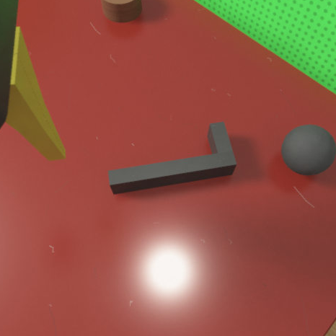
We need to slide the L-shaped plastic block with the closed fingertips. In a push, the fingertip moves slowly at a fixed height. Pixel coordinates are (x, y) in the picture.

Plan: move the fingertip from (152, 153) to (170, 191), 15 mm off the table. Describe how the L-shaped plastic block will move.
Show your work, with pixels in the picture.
In the picture, it goes mostly down.
The center of mass is at (183, 166).
The push's line passes left of the center of mass.
Pushing down, left of the center of mass, turns it counterclockwise.
Answer: It slides, and turns counterclockwise by about 30° (seen from above).
